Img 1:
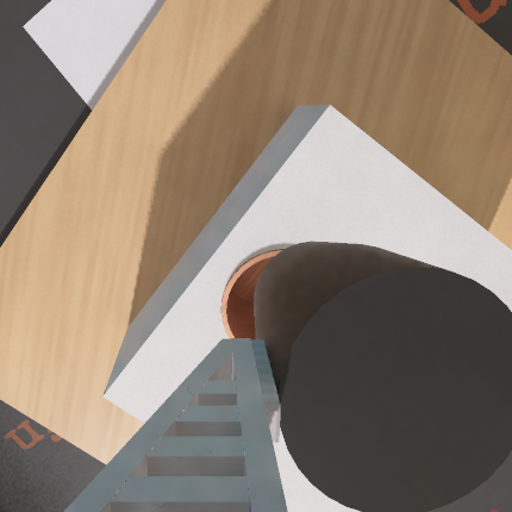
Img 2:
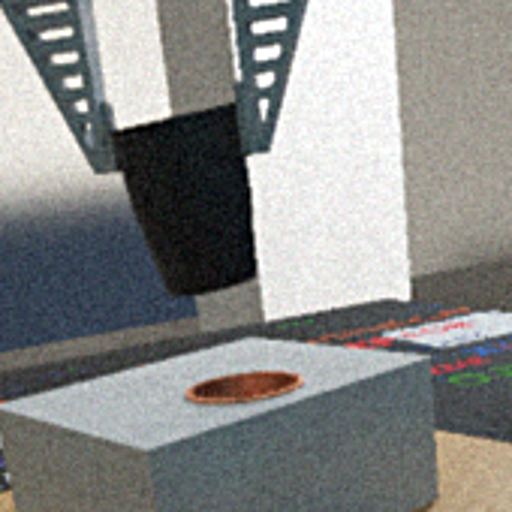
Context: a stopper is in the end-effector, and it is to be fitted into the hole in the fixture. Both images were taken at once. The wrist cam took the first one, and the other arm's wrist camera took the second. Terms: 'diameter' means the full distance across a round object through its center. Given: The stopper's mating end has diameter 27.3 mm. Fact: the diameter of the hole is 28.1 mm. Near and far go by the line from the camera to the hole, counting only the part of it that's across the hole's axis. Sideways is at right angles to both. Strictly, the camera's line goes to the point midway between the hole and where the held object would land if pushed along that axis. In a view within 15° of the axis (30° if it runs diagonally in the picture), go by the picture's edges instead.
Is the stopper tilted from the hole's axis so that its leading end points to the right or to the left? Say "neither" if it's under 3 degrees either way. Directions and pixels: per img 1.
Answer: left
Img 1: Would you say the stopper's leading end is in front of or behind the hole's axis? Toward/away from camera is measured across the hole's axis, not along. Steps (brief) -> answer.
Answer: Img 1: leading end at [311, 298], hole at [283, 309]
Img 2: leading end at [212, 283], hole at [244, 384]
Let g be the gap along the axis, d the offset away from img 1's camera, and s the offset to the right in img 1
s ≈ 6.4 mm
In img 1 it looks -0.2 mm out along the axis: 0.42 g + 0.91 d - 0.06 s = -0.2
In img 2 it looks 24.2 mm out along the axis: 0.97 g + 0.22 d - 0.03 s = 24.2
Solving: g = 28.0 mm, d = -12.7 mm
Answer: in front
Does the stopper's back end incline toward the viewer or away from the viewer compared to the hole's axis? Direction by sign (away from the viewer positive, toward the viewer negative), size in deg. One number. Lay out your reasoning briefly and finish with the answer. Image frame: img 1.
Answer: Leading end at [311, 298]
30 mm back along its center line: [380, 368]
If it were straight, that would be at [361, 389]
The difference has a component of 11.5 px toward the viewer
At about 7.15 px/mm, that's 11.5 / 7.15 = 1.6 mm
Its back end leans asin(1.6 / 30) = 3° that way, so its leading end points away from the viewer
Answer: -3
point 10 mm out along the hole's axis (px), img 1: [290, 327]
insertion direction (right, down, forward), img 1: [0.00, -0.23, 0.97]
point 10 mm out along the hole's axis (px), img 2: [239, 346]
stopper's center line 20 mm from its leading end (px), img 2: [192, 196]
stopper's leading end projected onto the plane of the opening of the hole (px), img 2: [228, 399]
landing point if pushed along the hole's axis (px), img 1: [287, 254]
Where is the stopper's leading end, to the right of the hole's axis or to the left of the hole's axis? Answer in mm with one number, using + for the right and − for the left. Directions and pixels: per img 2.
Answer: -4.5
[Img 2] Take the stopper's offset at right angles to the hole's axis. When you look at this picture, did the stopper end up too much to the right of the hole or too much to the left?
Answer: left
